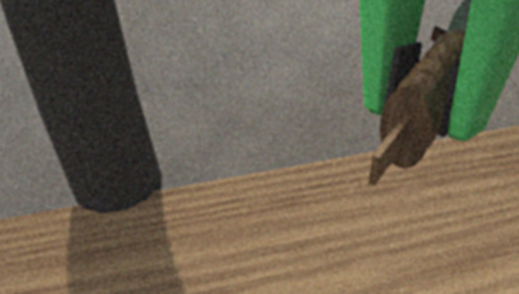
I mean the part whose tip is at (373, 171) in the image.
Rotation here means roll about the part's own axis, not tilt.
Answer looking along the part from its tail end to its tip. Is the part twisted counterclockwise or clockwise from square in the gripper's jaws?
Counterclockwise
